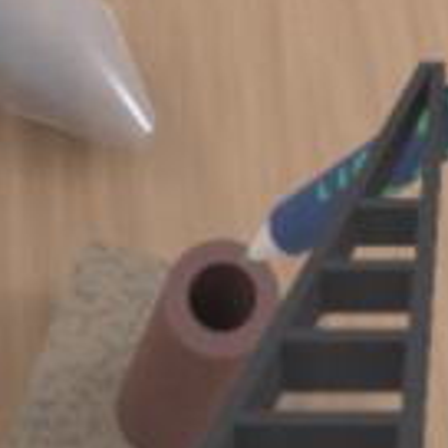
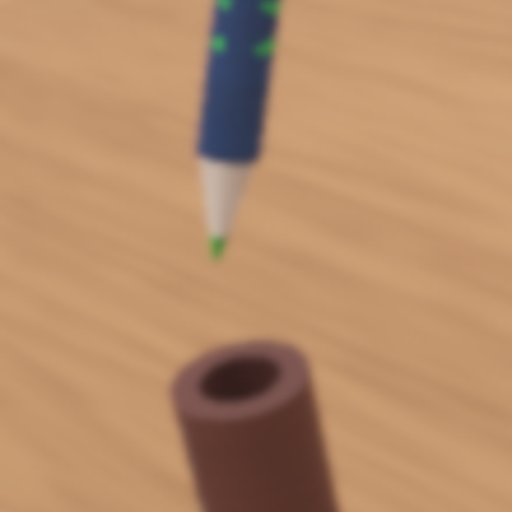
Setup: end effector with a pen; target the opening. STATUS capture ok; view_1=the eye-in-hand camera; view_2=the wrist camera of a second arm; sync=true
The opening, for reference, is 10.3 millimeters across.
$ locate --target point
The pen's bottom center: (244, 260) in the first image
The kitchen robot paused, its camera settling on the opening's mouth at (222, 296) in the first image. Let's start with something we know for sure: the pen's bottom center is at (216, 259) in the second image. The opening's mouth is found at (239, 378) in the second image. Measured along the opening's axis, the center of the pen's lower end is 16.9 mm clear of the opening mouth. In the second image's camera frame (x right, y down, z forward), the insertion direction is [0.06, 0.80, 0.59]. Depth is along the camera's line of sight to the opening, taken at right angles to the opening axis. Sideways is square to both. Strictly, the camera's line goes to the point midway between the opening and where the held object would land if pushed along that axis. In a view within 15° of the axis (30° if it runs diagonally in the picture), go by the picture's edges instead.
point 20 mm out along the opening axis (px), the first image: (251, 240)
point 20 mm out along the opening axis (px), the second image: (206, 230)
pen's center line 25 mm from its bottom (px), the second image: (242, 43)
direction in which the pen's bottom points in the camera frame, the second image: [-0.19, 0.90, 0.39]
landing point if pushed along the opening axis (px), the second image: (244, 384)
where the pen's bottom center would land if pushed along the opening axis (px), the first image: (220, 307)
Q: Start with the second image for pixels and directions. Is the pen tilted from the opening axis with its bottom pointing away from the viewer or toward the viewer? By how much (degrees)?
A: toward, 7.5°
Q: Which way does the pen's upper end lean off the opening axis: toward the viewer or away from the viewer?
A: away
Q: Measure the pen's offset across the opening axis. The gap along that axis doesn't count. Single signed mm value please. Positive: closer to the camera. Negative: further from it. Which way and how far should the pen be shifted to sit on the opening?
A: -1.5
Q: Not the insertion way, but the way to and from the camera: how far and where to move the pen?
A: 1.5 mm farther from the camera
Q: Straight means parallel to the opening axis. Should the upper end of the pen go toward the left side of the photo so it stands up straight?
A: Yes
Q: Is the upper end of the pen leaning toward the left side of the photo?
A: No
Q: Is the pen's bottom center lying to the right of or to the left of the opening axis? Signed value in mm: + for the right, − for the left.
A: 0.4
